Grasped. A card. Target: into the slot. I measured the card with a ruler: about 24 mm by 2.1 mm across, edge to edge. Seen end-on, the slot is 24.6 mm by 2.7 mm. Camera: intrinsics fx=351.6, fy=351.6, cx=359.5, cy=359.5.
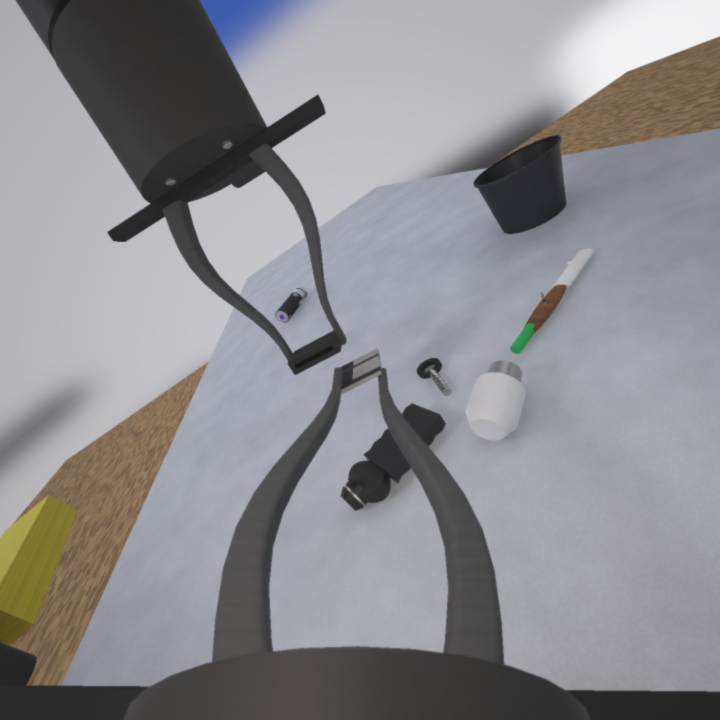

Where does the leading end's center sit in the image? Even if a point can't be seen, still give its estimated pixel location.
[357, 360]

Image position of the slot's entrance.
[313, 357]

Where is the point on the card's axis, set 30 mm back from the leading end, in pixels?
[356, 382]

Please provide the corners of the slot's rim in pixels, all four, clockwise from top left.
[294, 365], [331, 345], [334, 349], [296, 369]

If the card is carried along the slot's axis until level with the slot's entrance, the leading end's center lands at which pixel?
[357, 350]

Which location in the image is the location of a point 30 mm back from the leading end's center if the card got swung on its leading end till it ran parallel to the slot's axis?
[356, 382]

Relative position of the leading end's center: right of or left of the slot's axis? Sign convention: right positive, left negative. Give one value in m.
0.023

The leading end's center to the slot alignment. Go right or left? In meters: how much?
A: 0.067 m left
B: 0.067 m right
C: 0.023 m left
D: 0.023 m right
C

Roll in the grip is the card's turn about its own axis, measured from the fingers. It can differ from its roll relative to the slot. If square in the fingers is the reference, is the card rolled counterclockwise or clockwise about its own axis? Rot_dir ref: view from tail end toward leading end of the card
Counterclockwise

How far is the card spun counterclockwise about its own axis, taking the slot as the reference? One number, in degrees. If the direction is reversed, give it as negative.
0

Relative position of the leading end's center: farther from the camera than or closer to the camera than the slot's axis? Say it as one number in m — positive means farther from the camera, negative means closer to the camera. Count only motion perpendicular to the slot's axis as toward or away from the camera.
-0.010
